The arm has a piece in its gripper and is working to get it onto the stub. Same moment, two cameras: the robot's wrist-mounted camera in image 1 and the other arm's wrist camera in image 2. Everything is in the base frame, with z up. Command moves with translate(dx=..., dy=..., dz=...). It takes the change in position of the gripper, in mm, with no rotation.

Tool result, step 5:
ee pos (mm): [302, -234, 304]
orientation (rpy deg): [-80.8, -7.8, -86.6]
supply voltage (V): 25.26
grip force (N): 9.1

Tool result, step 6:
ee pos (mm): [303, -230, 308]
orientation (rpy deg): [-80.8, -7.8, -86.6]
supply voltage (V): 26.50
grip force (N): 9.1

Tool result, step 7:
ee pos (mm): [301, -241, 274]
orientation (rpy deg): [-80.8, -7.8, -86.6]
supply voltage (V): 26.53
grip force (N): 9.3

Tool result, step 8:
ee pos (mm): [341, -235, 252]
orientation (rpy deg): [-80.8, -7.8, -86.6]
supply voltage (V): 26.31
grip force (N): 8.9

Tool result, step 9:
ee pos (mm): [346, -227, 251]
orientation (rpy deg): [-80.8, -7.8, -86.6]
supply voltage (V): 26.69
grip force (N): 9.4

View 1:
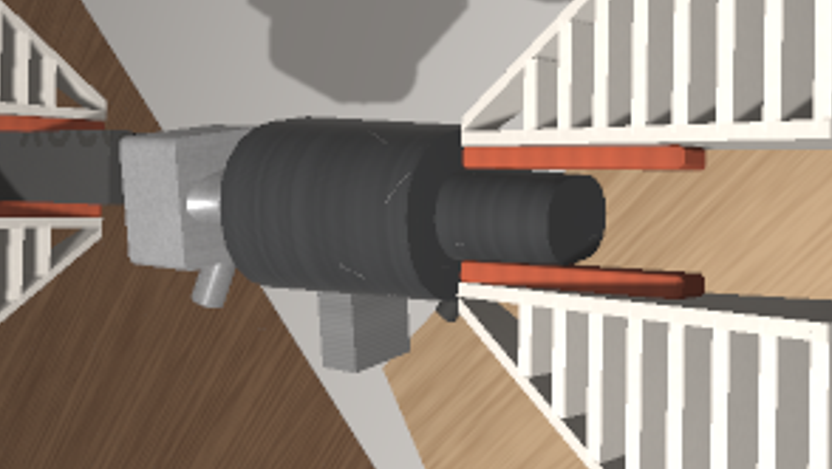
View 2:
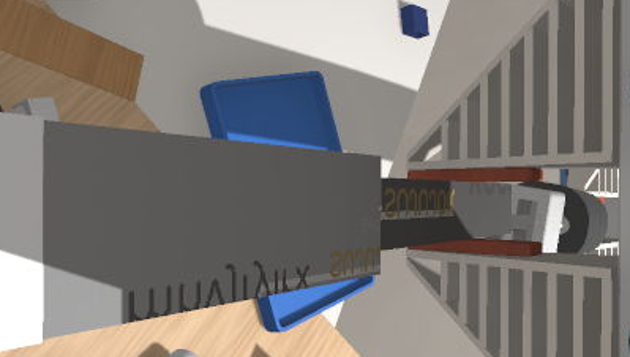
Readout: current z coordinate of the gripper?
251 mm
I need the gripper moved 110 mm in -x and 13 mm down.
translate(dx=-110, dy=0, dz=-13)
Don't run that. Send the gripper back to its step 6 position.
translate(dx=-43, dy=-3, dz=57)
